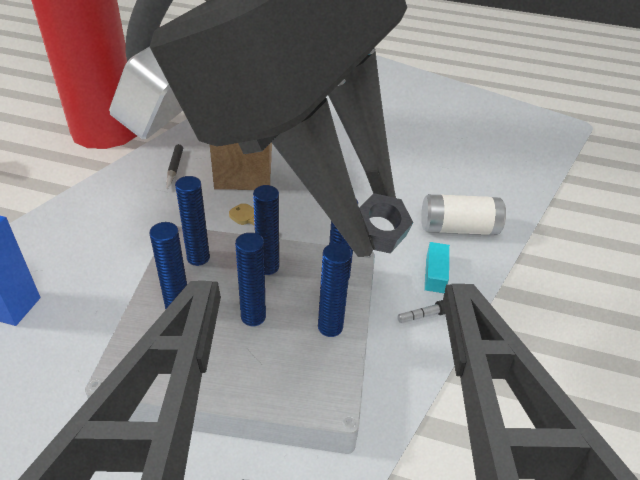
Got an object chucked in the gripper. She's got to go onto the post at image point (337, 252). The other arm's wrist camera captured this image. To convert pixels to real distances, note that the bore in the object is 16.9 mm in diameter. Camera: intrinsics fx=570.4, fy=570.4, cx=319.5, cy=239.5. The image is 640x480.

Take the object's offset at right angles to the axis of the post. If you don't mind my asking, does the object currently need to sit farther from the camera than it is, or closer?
closer
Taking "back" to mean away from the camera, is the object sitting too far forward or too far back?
too far back
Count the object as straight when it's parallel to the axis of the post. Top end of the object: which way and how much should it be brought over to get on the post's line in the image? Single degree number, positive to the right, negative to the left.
-7°
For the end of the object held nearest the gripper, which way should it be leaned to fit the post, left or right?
left
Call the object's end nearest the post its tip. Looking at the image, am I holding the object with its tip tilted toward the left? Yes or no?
Yes
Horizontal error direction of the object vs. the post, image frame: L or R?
R
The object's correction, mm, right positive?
-21 mm
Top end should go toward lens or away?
away
